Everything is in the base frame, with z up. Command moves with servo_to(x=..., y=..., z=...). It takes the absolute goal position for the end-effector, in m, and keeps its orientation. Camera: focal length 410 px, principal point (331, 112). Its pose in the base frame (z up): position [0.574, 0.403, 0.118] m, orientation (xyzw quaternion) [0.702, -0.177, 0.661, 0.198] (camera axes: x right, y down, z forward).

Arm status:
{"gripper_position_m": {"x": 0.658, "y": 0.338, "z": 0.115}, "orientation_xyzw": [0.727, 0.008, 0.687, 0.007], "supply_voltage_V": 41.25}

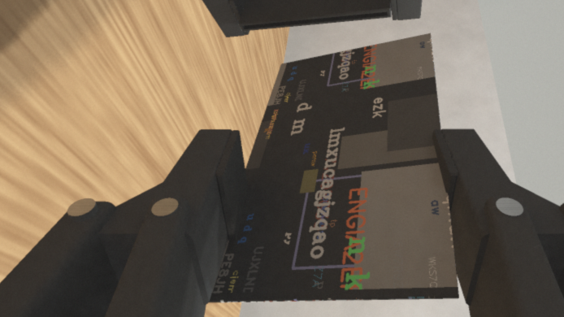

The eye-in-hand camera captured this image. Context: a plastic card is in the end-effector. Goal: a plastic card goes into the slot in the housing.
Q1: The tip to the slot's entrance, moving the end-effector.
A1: servo_to(x=0.670, y=0.344, z=0.100)
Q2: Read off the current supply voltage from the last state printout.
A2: 41.25 V
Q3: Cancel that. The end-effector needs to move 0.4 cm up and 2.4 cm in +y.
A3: servo_to(x=0.658, y=0.362, z=0.119)
